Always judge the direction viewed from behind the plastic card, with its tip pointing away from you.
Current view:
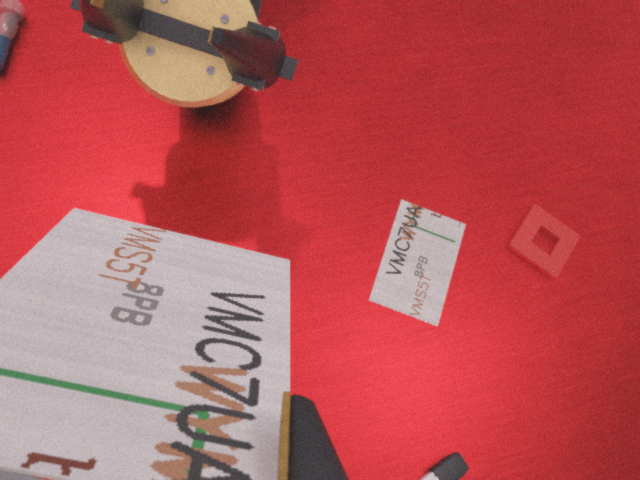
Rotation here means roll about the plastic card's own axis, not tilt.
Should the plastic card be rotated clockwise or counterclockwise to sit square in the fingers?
counterclockwise
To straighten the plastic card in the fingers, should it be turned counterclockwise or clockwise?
counterclockwise
